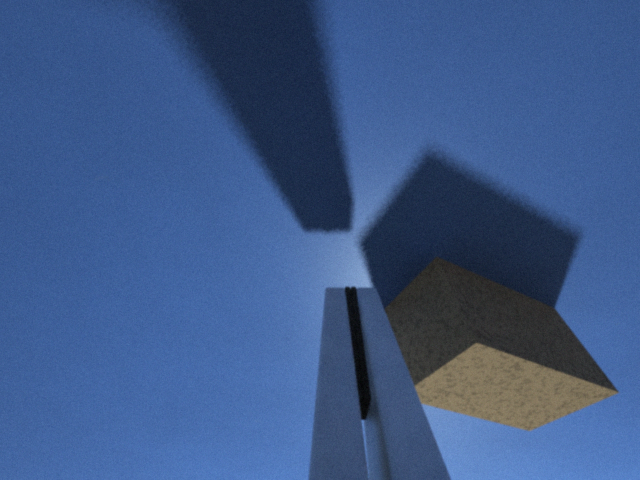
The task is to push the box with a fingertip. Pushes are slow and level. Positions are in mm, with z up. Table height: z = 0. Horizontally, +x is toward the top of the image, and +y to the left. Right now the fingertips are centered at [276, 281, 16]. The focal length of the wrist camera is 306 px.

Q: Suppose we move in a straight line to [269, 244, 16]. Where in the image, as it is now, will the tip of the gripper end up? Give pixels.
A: [463, 312]

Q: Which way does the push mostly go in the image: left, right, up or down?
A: right

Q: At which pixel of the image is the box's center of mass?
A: [485, 347]

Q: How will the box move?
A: It slides, and turns clockwise by about 15° (seen from above).

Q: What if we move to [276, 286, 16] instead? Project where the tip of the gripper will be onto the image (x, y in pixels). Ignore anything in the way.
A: [333, 298]

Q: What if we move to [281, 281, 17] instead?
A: [350, 290]

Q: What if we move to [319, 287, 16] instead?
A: [332, 165]
